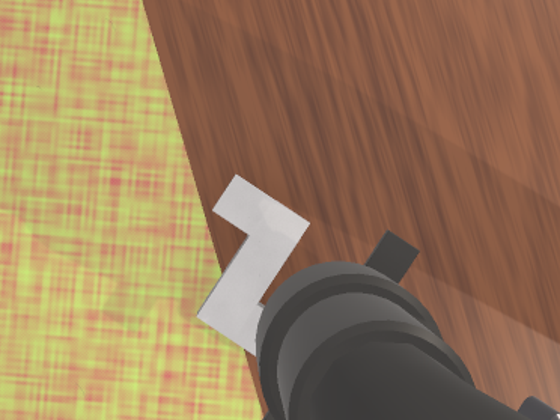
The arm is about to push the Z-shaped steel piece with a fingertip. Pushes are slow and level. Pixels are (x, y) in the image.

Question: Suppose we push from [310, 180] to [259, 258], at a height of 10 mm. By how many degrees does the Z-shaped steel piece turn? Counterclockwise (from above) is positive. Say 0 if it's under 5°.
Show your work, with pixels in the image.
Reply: In the image, it goes mostly down.
The center of mass is at [252, 268].
The push's line passes through the center of mass.
Pushing down, through the center of mass, slides it with almost no turn.
Answer: 0
